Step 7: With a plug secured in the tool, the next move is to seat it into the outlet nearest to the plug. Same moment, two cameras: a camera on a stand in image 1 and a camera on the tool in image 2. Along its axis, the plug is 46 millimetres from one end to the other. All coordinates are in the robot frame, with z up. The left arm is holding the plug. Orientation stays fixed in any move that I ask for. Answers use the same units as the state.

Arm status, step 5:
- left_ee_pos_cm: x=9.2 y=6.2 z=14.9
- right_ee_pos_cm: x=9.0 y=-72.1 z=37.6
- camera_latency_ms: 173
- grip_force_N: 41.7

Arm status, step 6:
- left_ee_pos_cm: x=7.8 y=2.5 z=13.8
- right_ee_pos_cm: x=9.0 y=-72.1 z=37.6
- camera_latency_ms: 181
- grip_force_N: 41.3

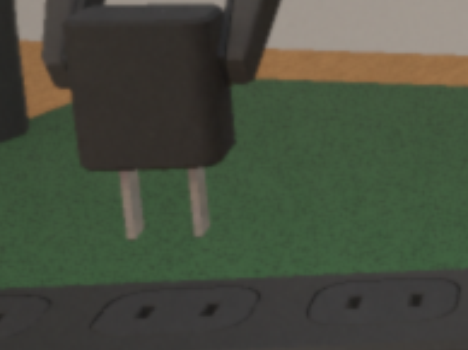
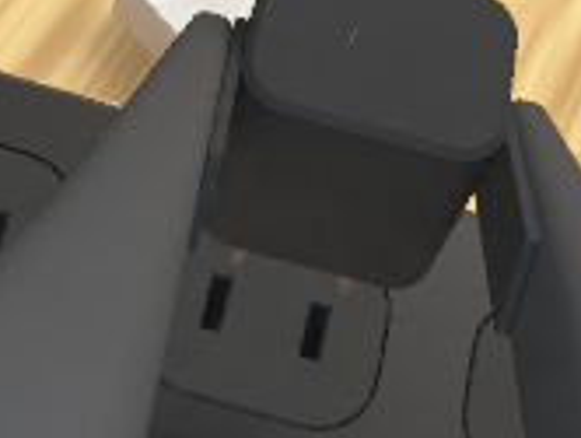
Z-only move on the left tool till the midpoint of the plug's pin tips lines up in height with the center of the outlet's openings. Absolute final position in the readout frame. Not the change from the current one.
x=7.8 y=2.5 z=12.1

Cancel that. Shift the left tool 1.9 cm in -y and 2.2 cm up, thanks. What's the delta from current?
x=0.0 y=-1.9 z=2.2
